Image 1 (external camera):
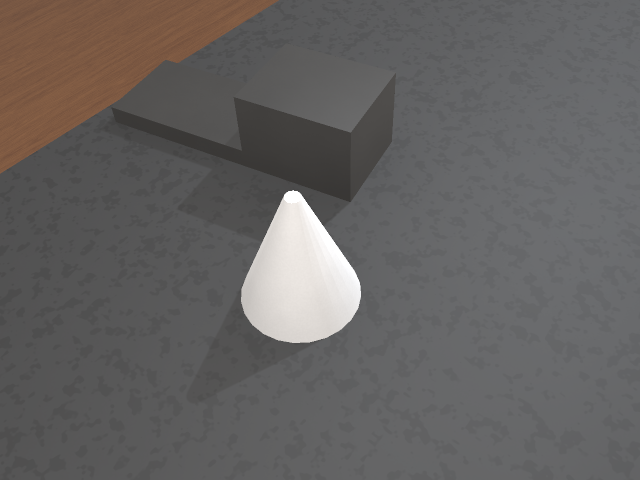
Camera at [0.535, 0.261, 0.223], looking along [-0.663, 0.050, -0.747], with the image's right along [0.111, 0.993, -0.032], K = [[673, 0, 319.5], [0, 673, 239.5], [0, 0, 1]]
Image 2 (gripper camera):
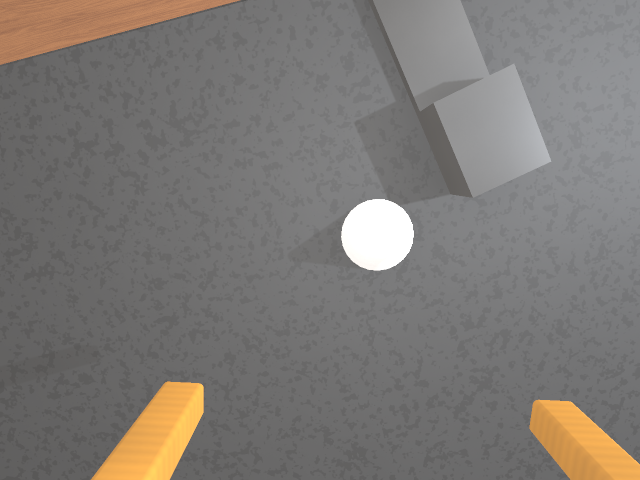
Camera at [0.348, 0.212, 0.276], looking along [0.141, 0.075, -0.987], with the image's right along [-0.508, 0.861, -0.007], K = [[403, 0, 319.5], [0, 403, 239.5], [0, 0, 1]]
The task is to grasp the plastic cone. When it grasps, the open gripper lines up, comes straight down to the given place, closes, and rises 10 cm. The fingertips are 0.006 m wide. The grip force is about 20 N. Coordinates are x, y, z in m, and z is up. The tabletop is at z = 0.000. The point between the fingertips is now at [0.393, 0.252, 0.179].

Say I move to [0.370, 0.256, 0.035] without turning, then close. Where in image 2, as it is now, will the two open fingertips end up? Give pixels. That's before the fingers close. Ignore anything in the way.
[296, 239] and [437, 246]

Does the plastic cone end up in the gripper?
Yes

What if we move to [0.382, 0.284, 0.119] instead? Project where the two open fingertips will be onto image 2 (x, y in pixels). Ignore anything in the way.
[328, 332] and [536, 342]

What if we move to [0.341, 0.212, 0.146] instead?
[199, 149] and [468, 162]

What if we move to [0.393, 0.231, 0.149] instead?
[173, 318] and [430, 330]

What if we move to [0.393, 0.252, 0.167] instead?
[216, 375] and [509, 390]
